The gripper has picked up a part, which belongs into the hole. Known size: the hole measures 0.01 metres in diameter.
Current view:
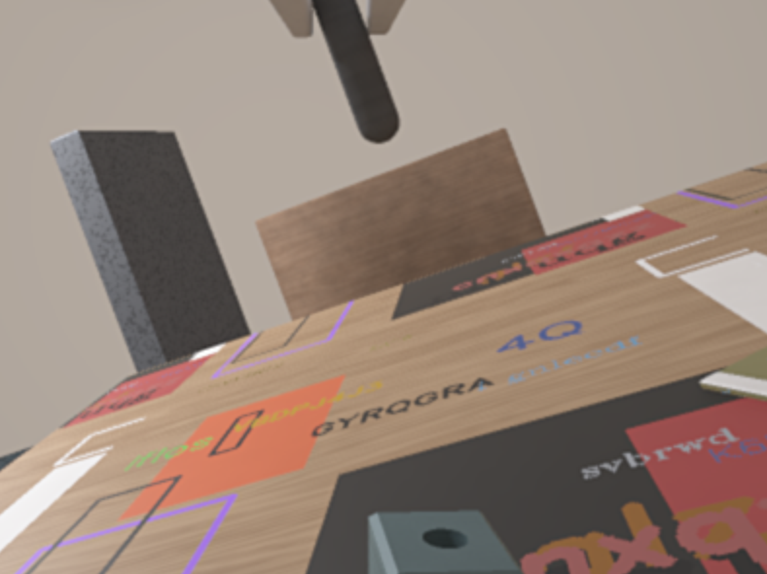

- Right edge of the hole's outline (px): (468,539)
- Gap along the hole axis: 87.0 mm
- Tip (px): (385,142)
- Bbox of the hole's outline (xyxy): [422, 528, 468, 548]

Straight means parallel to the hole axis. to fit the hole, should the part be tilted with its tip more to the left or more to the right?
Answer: left

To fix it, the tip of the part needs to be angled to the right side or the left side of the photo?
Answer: It needs to be angled to the left side.
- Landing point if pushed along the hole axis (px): (390,536)
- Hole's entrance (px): (445,538)
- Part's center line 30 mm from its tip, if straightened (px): (384,6)
